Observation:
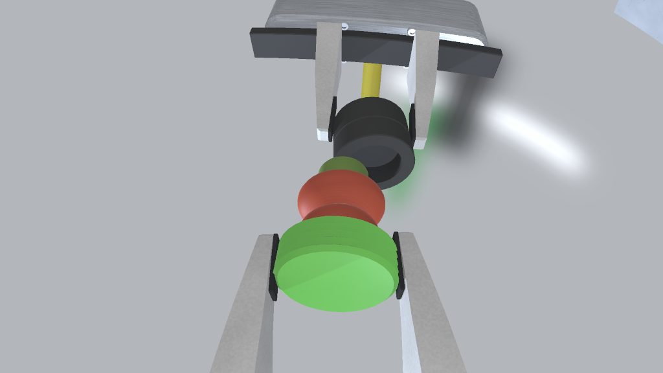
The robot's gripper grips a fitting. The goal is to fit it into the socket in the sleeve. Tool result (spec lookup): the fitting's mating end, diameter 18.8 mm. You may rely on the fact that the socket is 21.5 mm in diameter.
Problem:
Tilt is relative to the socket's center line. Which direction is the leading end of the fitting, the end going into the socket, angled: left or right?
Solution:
right

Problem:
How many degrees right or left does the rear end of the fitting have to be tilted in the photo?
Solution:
4° right.

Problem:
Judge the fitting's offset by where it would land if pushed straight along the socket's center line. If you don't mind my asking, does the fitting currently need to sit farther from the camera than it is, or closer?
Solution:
farther

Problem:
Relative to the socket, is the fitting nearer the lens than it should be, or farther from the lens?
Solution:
Nearer

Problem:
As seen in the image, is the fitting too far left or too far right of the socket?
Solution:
Too far left

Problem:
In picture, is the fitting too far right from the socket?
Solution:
No

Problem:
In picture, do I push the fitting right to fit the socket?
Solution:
Yes

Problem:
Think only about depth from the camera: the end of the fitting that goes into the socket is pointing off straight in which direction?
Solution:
Away from the camera

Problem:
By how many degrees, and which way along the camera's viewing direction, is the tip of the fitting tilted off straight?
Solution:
7° away from the camera
